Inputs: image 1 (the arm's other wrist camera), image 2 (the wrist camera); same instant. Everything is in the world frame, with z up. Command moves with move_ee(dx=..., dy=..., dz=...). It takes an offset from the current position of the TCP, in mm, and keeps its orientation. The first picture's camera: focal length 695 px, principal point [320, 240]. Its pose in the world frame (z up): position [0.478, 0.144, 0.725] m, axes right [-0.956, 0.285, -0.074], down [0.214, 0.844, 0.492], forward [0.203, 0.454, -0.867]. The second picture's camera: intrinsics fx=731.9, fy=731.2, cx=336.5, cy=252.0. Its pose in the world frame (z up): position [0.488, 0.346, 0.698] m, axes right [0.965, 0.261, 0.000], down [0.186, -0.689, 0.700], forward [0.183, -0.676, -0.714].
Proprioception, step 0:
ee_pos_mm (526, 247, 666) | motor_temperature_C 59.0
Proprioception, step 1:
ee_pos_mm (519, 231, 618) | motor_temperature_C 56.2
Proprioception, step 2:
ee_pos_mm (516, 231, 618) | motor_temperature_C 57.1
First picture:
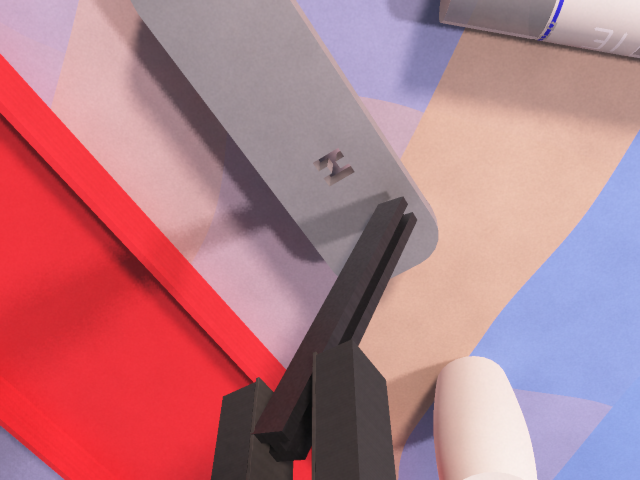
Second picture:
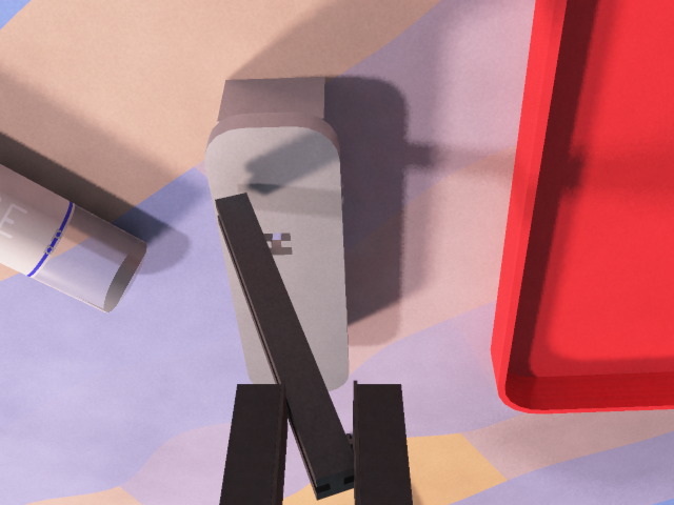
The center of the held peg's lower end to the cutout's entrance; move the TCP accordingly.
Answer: move_ee(dx=14, dy=-14, dz=-5)
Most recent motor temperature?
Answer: 57.1 C
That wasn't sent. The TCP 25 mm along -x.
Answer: move_ee(dx=-25, dy=0, dz=0)
